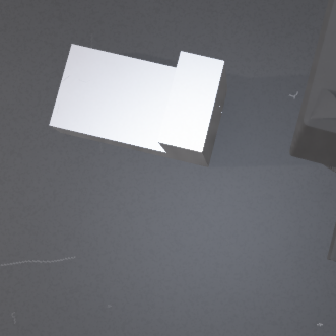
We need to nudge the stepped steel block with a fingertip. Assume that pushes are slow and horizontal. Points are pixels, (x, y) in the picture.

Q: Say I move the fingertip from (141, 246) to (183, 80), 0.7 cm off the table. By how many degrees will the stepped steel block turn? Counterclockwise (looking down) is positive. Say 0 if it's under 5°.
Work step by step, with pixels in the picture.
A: In the picture, it goes mostly up.
The center of mass is at (155, 107). Projected to the push's height, it's at (157, 111).
The push's line passes right of the center of mass.
Pushing up, right of the center of mass, turns it counterclockwise.
Answer: 58
